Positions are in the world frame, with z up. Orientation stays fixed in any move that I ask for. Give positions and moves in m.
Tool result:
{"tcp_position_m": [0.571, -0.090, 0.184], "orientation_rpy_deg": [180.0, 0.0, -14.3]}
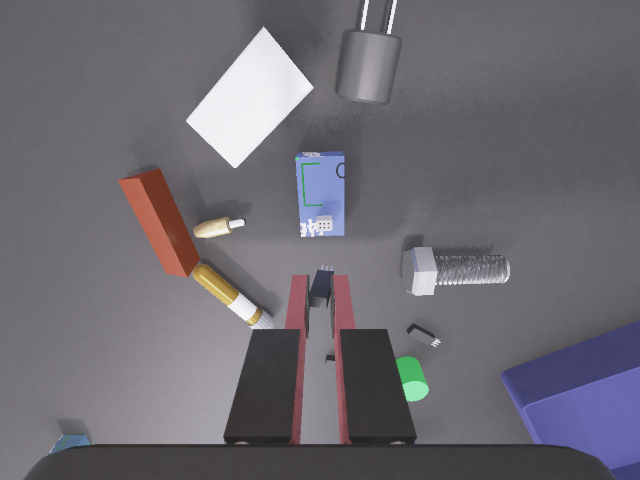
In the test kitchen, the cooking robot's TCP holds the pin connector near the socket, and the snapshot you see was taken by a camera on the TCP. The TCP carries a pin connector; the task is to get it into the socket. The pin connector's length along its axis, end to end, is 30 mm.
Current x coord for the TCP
0.571 m
